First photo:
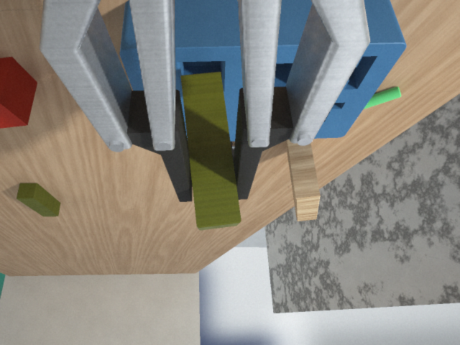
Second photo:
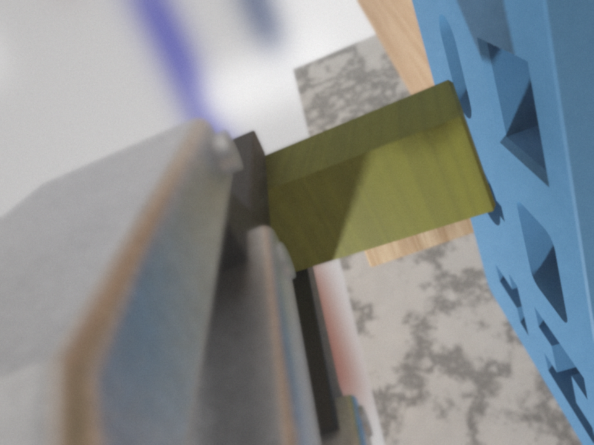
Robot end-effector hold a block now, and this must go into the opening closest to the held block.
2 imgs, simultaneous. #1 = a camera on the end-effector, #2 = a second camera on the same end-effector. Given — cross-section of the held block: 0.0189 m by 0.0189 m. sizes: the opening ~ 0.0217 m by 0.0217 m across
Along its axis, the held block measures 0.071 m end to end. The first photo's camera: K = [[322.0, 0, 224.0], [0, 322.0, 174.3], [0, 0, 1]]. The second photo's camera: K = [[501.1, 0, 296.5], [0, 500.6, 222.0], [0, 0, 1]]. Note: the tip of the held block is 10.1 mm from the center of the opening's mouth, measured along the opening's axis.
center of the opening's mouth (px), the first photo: [202, 78]
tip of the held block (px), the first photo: [201, 82]
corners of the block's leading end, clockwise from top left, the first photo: [182, 75], [219, 71], [218, 89], [185, 93]
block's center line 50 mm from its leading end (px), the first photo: [213, 180]
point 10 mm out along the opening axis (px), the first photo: [202, 93]
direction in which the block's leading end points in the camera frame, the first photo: [-0.13, -0.97, 0.22]
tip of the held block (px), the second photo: [473, 141]
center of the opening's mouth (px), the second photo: [511, 108]
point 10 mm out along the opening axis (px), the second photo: [460, 127]
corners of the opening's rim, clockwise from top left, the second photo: [480, 44], [525, 67], [545, 178], [500, 139]
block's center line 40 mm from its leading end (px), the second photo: [281, 210]
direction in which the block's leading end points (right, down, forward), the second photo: [0.88, -0.31, -0.36]
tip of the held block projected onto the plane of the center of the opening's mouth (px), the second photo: [529, 120]
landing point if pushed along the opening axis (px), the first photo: [200, 67]
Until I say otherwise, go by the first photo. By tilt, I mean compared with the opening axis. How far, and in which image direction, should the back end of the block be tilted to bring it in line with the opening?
5.0° to the left
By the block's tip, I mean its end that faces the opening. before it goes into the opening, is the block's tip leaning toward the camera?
yes
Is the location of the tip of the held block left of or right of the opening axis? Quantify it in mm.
left, 0.4 mm
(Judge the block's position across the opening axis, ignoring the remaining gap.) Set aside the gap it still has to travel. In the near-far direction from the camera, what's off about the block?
It's too near the camera.
